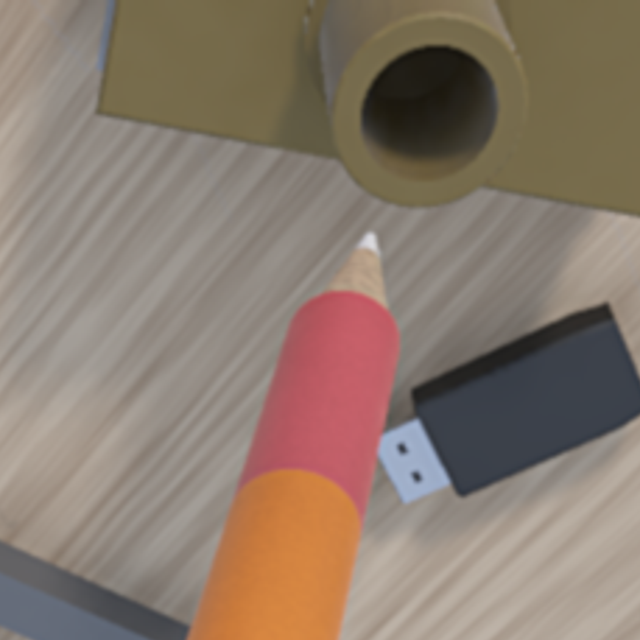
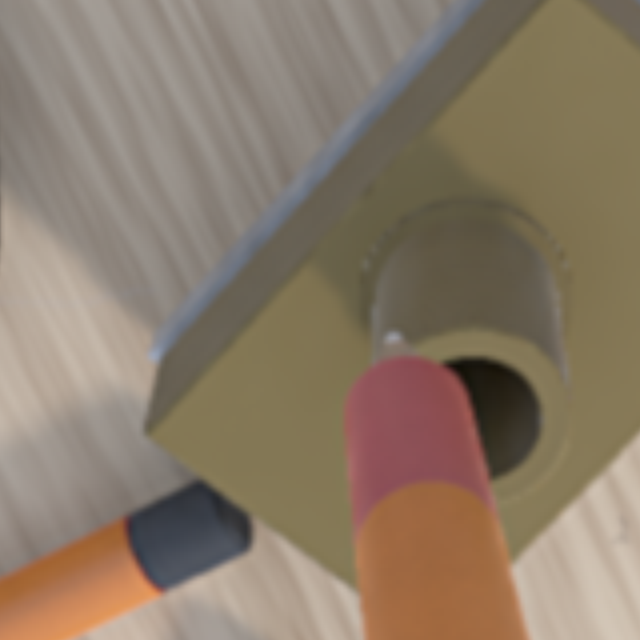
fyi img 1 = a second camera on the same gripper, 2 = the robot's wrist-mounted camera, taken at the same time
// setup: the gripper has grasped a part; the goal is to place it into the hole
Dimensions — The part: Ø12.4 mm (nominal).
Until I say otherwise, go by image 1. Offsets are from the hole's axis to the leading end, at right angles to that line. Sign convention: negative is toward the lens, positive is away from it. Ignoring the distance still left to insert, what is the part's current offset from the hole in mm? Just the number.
11.2

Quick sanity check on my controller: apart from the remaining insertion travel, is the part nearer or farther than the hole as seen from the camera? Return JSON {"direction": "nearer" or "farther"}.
{"direction": "farther"}

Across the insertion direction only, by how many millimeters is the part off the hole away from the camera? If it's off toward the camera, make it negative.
+11.2 mm

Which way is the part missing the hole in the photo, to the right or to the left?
It's missing it to the left.

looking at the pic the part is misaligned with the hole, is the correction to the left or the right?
to the right

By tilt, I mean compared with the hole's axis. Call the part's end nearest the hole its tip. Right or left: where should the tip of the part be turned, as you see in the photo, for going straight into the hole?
left
